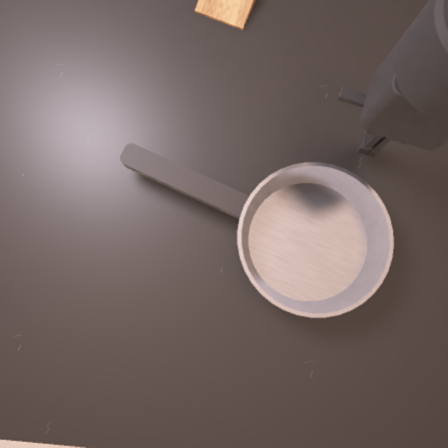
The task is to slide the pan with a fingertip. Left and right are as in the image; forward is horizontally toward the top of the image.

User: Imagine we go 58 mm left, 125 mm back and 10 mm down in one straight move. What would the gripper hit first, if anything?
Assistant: The pan
